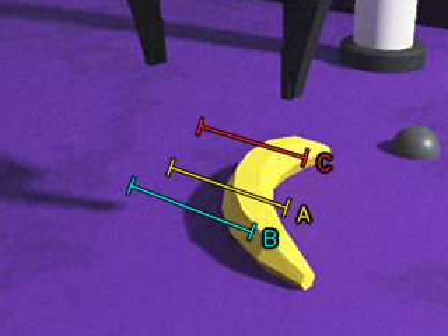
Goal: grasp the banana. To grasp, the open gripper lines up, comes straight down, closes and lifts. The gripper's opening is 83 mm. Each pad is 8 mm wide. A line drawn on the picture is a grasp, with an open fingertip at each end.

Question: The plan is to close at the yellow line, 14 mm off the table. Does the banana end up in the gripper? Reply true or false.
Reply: false
